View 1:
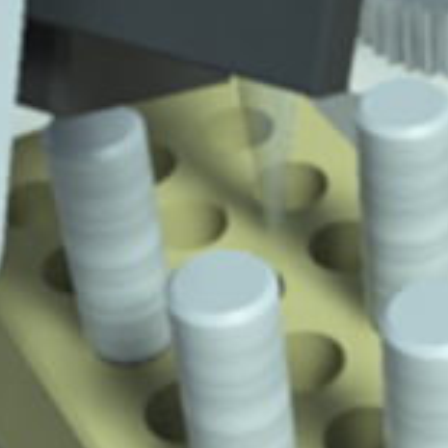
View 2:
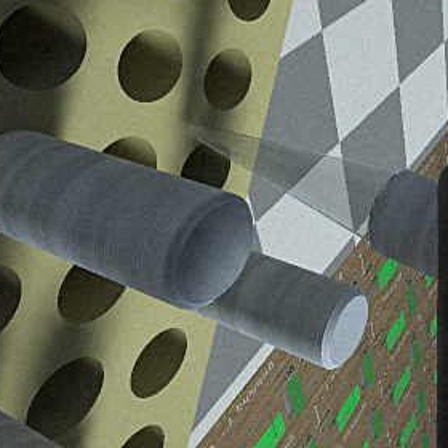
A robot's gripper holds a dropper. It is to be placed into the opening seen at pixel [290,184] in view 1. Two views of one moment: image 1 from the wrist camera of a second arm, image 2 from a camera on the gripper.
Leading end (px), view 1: (274, 226)
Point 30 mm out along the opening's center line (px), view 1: (275, 28)
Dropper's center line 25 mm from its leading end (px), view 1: (269, 103)
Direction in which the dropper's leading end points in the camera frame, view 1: [-0.04, 0.66, 0.75]
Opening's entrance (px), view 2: (229, 79)
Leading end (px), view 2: (191, 128)
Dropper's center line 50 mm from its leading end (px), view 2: (427, 224)
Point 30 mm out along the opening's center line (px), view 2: (356, 108)
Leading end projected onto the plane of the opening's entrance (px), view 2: (184, 126)
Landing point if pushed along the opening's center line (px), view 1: (275, 235)
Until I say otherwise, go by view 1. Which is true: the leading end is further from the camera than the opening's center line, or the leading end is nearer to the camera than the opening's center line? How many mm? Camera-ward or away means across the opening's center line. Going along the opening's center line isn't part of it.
Nearer, 12.5 mm
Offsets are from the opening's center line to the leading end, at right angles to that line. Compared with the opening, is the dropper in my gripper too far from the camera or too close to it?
It's too close to the camera.
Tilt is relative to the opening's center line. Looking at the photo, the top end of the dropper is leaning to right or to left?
right
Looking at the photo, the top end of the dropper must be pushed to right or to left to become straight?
left
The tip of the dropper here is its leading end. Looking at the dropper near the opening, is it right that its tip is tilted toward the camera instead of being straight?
No
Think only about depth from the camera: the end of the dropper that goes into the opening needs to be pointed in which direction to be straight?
Toward the camera
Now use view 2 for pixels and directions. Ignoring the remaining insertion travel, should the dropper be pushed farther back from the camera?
Yes.
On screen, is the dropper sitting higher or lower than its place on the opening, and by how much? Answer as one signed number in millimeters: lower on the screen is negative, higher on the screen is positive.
-10.6 mm
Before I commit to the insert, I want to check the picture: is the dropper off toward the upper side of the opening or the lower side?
It's off toward the lower side in the picture.
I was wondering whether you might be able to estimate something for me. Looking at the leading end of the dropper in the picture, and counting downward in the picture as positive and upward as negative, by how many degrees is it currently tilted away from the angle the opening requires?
-5°
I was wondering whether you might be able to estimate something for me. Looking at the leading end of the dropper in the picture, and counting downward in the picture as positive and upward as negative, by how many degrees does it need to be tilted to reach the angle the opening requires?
+5°
